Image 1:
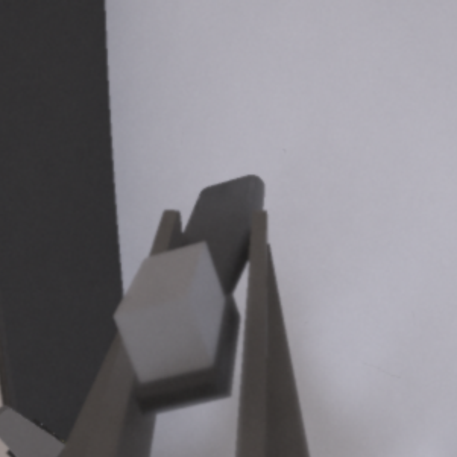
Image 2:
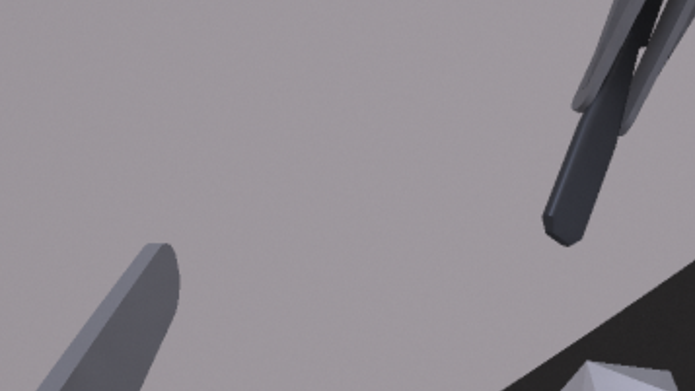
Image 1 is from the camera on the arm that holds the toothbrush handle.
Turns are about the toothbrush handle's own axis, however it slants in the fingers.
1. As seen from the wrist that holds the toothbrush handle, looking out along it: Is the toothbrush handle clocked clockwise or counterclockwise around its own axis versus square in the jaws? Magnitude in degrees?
Counterclockwise, 17 deg

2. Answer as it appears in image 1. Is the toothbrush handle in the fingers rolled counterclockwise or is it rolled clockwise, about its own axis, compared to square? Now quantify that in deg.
Counterclockwise, 17 deg

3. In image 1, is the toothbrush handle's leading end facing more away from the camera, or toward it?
Away
